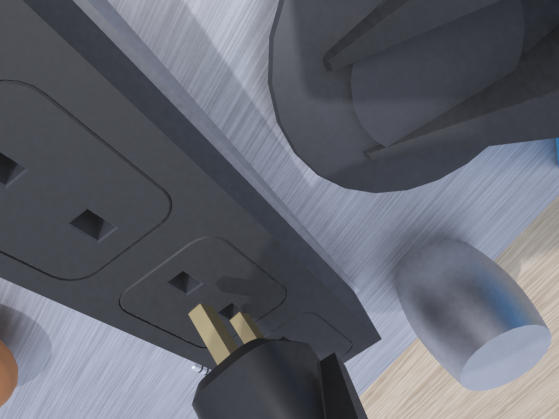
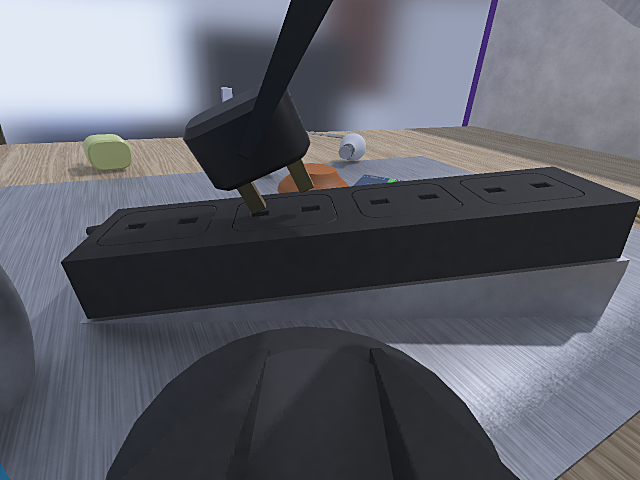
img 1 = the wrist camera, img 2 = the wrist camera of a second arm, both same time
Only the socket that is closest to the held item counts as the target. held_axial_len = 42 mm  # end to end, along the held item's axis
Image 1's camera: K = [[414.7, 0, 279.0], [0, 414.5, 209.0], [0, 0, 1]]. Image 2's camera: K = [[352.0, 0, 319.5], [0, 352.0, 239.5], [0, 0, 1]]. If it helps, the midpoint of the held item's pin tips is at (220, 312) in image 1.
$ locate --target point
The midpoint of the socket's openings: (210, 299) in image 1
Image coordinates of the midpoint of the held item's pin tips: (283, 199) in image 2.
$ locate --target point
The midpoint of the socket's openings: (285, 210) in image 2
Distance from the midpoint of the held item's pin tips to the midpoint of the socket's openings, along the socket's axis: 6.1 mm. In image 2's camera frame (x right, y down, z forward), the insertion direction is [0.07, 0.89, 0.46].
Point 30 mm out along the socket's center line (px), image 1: (234, 397)
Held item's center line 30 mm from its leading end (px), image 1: (282, 411)
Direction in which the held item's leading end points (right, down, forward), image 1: [-0.56, -0.68, 0.47]
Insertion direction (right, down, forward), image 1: [-0.31, -0.62, 0.72]
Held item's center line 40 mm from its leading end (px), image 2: (234, 109)
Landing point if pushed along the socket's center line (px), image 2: (284, 212)
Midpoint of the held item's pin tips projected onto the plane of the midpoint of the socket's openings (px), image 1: (216, 295)
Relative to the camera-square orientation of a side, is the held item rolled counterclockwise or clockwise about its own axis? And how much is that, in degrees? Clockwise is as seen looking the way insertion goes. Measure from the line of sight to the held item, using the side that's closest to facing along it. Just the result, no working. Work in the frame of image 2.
Clockwise, 11 deg
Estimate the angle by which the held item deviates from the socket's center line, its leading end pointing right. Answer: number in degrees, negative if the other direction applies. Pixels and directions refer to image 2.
20
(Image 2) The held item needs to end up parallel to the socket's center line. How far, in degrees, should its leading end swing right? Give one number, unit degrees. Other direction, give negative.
-20
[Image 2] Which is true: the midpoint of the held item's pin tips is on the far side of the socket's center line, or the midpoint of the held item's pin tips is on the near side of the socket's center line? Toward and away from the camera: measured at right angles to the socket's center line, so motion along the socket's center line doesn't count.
Near side
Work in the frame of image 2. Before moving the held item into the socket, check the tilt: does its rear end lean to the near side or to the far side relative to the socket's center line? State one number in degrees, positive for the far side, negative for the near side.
-7
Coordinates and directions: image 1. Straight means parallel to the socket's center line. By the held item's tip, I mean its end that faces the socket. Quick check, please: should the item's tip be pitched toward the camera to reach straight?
No
